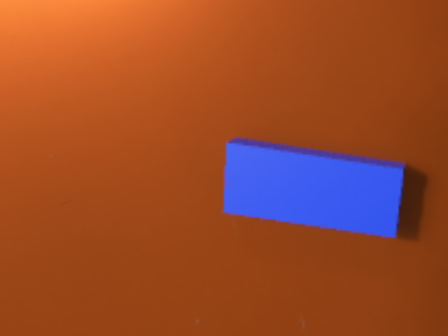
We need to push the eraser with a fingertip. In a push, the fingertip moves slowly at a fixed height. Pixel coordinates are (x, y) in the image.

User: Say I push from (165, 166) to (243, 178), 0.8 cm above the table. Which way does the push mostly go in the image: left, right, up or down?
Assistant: right

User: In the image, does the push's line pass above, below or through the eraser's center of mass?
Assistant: Through it

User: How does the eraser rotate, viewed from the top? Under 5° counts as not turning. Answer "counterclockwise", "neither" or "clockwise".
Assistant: neither
